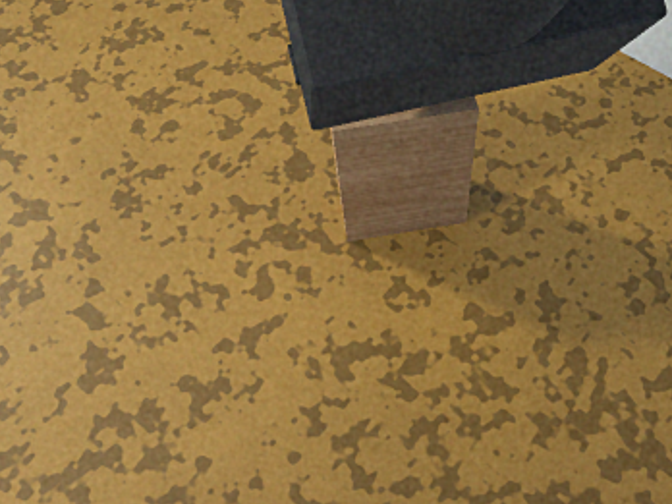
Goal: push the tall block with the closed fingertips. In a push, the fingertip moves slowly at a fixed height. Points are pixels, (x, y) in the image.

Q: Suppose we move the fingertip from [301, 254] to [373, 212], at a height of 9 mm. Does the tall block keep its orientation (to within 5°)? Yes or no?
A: Yes
